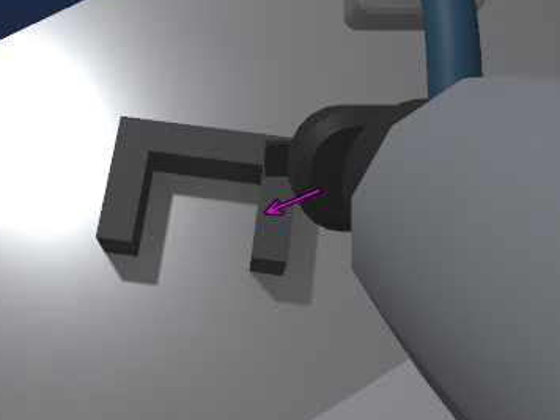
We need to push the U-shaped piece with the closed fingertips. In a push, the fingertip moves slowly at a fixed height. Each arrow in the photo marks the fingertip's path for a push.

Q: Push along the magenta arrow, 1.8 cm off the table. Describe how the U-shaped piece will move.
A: It slides, and turns clockwise by about 10° (seen from above).
